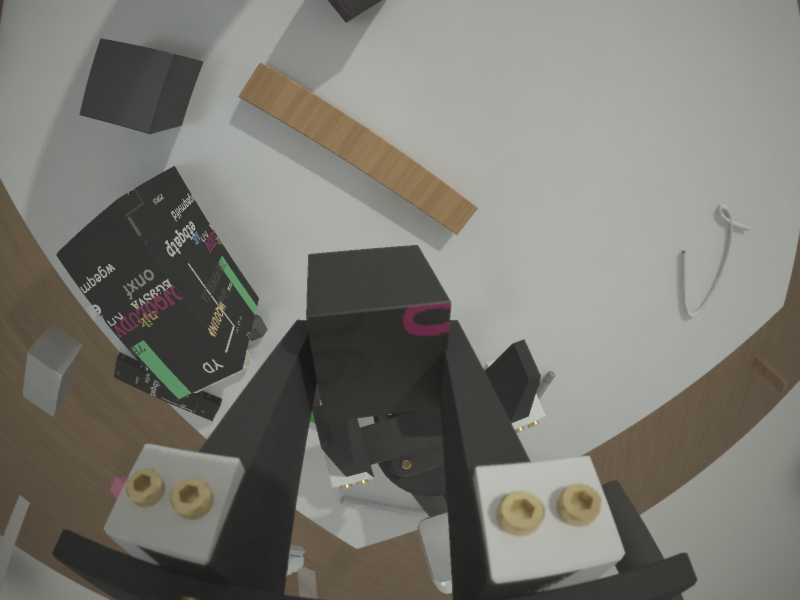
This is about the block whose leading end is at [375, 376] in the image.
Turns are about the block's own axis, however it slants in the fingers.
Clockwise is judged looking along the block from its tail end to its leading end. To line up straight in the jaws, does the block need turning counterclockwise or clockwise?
Clockwise
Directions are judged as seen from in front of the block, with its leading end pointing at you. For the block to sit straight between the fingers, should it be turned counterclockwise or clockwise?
Counterclockwise
